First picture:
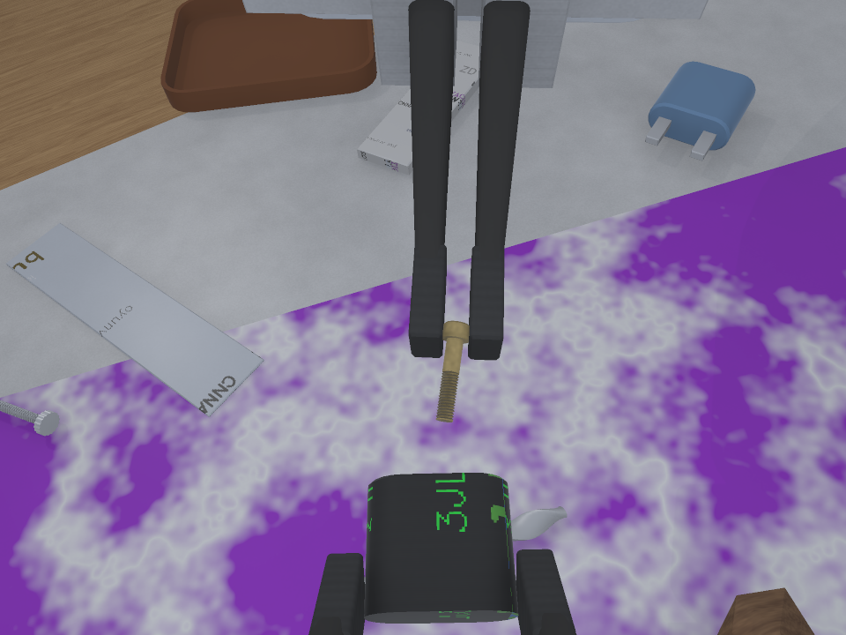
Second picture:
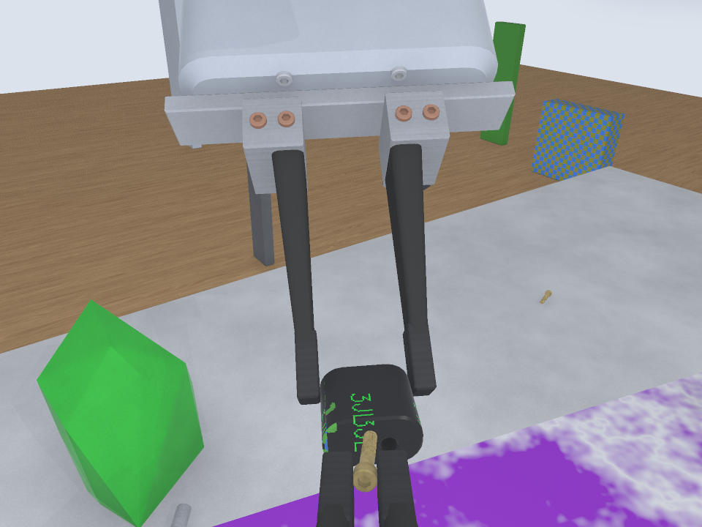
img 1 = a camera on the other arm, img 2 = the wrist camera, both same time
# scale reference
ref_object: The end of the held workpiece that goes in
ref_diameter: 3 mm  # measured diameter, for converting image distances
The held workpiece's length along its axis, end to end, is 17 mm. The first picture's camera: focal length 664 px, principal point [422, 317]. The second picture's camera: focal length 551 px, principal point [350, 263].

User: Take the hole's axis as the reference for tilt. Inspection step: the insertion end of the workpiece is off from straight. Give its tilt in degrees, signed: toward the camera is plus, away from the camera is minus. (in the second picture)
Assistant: -16°
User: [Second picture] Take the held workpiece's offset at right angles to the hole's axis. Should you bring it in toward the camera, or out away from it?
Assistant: Out away from it
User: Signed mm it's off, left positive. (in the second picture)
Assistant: 3.8 mm
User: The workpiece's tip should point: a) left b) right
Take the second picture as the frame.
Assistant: a
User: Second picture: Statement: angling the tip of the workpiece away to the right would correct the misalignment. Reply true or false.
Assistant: false
